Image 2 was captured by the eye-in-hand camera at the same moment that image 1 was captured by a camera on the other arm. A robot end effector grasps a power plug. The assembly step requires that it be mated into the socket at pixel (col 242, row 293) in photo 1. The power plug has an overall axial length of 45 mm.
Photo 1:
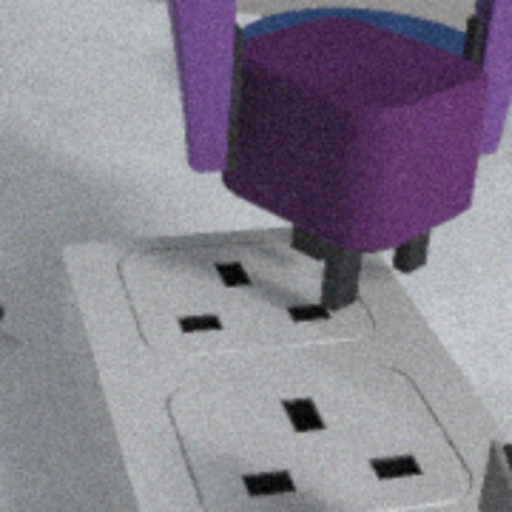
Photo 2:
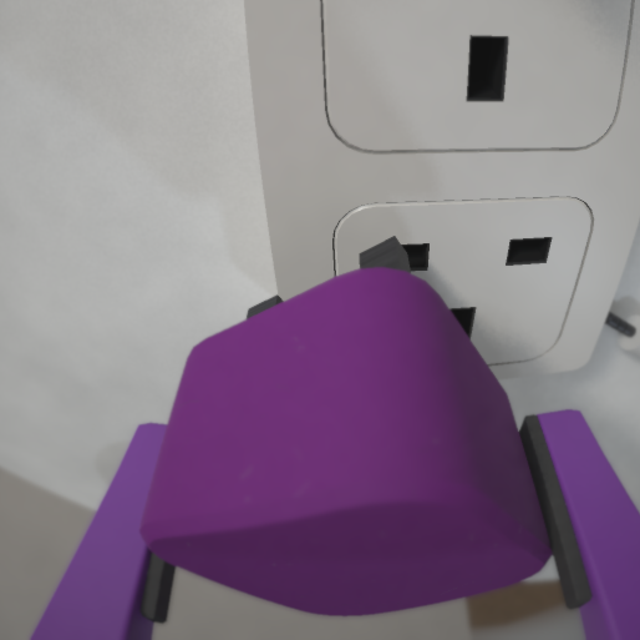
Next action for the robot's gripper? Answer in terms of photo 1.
Turn the power plug 30.3° clockwise, as seen from its tail end. Move the power plug 19 mm to the left and 6 mm toward the viewer. Then guide it straight in.
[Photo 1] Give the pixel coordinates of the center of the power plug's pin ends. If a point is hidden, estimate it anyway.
(338, 267)
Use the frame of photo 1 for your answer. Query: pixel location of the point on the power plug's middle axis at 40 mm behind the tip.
(356, 82)
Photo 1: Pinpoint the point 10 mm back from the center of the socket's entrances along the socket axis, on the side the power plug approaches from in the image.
(245, 249)
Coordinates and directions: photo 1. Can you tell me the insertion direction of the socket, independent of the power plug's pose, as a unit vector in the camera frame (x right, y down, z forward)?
[-0.02, 0.87, 0.50]
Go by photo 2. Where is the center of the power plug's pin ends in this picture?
(354, 317)
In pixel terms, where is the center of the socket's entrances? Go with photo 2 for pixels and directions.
(463, 297)
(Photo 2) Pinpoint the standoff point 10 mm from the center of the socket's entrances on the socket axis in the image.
(474, 336)
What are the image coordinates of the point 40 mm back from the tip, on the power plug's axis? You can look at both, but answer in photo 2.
(362, 543)
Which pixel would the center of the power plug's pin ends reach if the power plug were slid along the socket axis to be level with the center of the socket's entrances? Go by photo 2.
(354, 301)
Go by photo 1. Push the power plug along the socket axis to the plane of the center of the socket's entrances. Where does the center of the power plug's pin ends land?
(336, 285)
